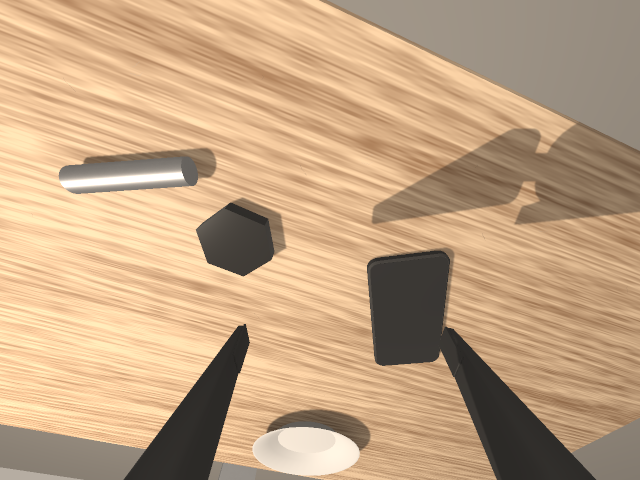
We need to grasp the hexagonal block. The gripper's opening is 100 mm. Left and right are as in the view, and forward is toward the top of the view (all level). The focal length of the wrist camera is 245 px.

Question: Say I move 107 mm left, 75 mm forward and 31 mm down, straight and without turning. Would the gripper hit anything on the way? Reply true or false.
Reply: false

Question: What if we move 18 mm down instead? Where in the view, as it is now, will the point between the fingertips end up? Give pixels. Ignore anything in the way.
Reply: (341, 308)

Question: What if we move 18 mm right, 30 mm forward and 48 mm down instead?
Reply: (370, 239)
